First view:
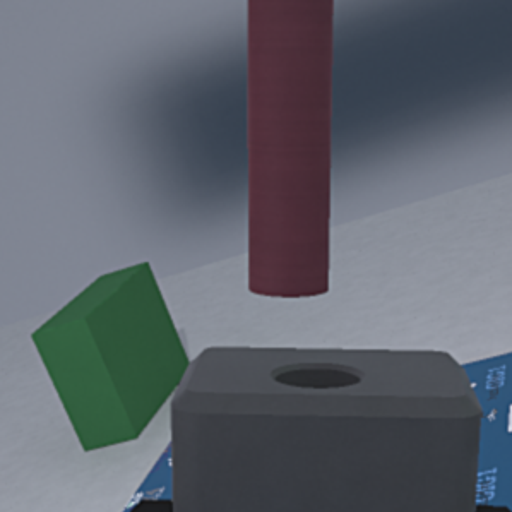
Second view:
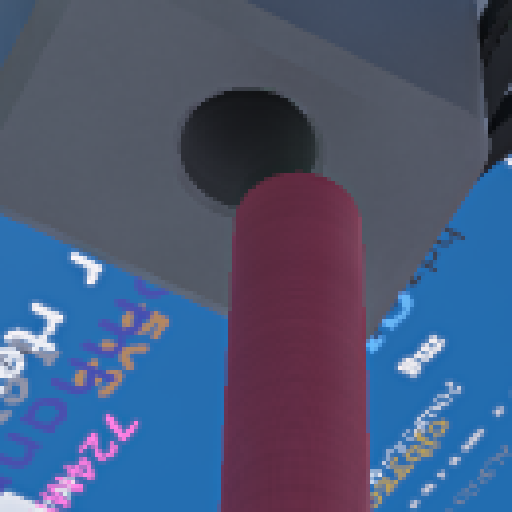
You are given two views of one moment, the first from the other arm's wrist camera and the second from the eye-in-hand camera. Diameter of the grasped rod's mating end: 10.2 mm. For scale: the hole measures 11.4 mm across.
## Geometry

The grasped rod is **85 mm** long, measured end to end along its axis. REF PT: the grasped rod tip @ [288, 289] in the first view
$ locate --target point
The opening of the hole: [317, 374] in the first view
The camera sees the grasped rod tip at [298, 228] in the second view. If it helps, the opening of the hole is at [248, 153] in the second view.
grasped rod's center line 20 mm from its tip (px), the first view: [289, 127]
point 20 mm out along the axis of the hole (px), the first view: [320, 222]
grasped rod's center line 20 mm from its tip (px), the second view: [296, 369]
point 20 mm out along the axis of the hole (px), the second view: [240, 282]
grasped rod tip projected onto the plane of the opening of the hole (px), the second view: [300, 155]
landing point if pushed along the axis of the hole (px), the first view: [288, 378]
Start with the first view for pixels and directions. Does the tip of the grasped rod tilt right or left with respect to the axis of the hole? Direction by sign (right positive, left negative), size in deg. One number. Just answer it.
0
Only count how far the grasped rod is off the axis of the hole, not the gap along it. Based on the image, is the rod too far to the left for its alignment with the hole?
Yes
